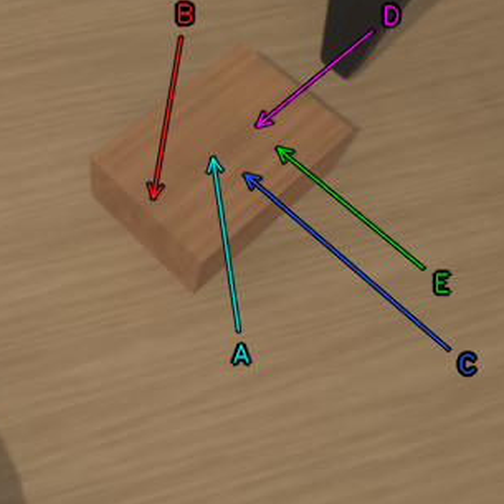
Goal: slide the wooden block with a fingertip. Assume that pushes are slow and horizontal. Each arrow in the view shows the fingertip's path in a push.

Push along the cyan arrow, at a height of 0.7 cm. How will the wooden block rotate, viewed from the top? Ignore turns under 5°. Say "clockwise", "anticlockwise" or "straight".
clockwise
